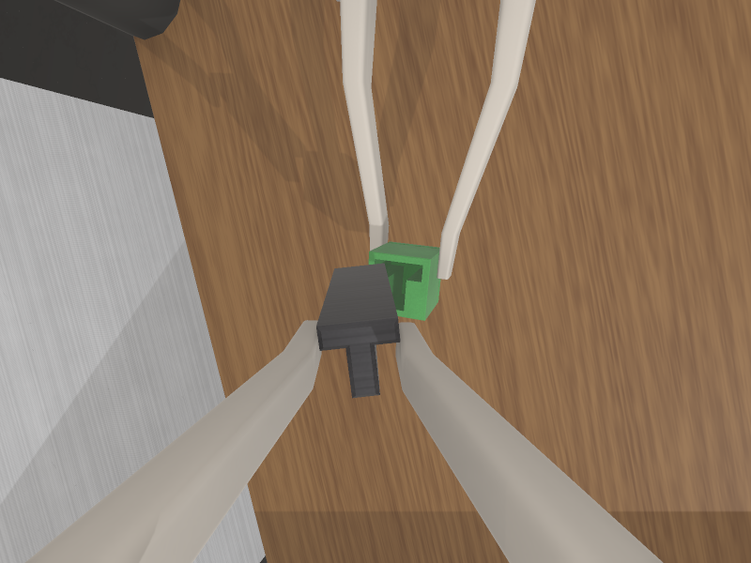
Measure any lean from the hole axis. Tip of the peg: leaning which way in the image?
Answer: Left

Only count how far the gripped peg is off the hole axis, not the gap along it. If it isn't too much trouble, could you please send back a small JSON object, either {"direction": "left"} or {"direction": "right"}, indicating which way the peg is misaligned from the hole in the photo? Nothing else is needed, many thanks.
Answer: {"direction": "left"}

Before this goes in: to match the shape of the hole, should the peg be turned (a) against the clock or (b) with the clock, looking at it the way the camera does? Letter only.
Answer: b
